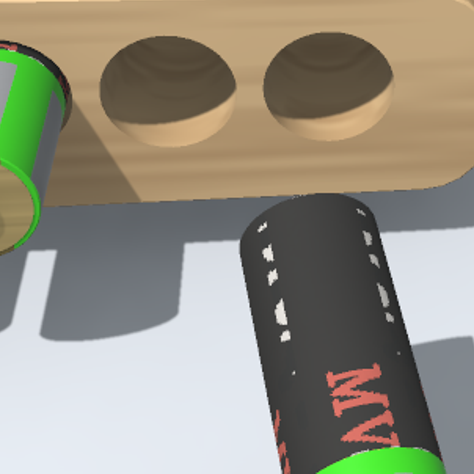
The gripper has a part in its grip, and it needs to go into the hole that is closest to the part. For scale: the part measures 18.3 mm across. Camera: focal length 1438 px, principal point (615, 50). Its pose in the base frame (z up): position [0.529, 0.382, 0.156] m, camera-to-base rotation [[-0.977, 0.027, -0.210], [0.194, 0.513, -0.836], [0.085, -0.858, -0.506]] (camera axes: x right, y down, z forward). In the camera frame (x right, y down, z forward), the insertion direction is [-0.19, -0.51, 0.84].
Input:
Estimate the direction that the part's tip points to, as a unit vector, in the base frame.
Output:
[0.16, -0.96, 0.22]

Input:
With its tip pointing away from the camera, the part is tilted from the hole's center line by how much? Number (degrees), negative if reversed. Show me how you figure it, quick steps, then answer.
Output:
If it were straight, the part would be seen about 38° from end-on
It's seen about 52° from end-on
Its tail end leans 52 - 38 = 14° away from the camera, so its tip points towards the camera
Final answer: -14

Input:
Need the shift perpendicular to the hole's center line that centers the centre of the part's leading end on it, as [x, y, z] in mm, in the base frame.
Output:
[-3.8, 0.0, 0.2]

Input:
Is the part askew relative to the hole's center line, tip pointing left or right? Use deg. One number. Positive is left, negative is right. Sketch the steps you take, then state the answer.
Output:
Tip at (308, 236)
30 mm back along its center line: (353, 427)
If it were straight, that would be at (312, 396)
The difference has a component of 40.0 px right
At about 8.62 px/mm, that's 40.0 / 8.62 = 4.6 mm
Its tail end leans asin(4.6 / 30) = 9° that way, so its tip points left
Final answer: +9

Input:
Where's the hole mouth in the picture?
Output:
(329, 87)

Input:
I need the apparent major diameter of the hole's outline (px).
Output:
131 px

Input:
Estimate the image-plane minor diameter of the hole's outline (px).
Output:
108 px

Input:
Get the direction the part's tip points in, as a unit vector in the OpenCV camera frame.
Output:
[-0.32, -0.68, 0.66]

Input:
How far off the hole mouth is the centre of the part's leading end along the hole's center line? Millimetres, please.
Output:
36.8 mm

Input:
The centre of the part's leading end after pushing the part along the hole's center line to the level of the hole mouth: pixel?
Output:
(304, 89)

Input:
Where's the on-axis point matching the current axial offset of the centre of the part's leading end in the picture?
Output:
(337, 233)
